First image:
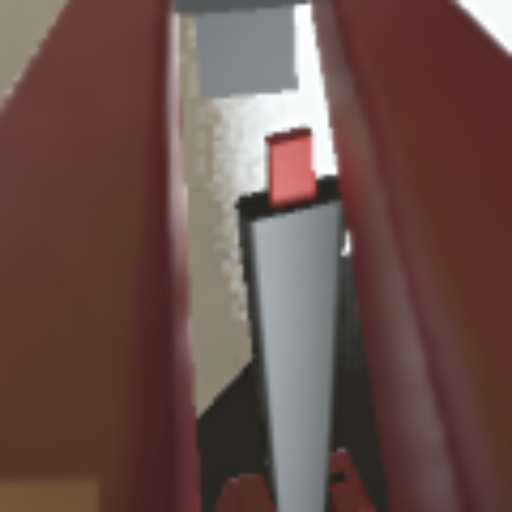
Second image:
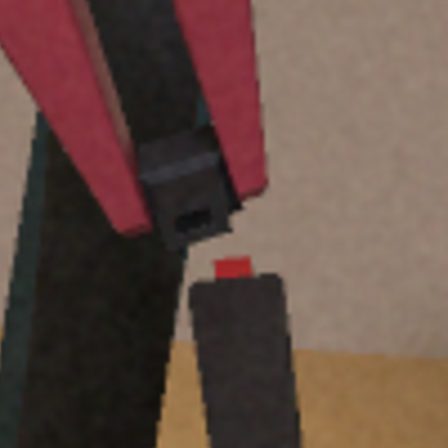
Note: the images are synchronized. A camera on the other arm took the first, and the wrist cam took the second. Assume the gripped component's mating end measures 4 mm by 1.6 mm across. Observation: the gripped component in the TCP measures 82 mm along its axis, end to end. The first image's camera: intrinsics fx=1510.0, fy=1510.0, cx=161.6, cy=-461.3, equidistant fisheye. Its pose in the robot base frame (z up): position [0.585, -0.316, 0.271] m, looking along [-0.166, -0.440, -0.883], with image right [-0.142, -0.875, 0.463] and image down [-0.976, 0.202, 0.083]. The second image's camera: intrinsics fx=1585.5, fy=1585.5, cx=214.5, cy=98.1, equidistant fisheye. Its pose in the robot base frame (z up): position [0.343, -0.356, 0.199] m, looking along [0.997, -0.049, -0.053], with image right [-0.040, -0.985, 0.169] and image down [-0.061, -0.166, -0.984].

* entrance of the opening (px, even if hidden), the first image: (247, 74)
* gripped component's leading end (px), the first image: (289, 135)
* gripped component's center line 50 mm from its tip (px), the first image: (298, 453)
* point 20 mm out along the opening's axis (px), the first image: (258, 239)
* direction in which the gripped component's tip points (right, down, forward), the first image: [-0.07, -0.93, -0.36]
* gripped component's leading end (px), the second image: (232, 264)
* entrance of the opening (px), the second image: (193, 221)
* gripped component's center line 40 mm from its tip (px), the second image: (254, 437)
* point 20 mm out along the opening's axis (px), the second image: (198, 285)
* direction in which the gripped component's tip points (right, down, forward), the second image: [-0.04, -0.27, 0.96]
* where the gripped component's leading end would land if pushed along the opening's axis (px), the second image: (228, 233)
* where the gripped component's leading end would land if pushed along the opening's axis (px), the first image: (285, 49)

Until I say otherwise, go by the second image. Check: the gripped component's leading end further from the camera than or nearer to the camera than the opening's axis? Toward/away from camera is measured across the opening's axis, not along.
further

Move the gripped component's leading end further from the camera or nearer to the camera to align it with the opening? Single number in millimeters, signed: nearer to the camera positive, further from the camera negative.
+2.0

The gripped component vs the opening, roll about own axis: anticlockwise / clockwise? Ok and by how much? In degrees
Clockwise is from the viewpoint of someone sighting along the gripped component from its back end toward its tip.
Hard to tell from this view: probably between 32 degrees clockwise and 1 degree clockwise. I'd look again from closer, or from another side.

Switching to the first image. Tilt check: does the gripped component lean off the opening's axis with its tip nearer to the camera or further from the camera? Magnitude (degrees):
nearer, 1 degree

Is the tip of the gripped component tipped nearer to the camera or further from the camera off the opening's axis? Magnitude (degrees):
nearer, 1 degree

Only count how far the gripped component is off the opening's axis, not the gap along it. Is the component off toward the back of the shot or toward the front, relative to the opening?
Toward the back
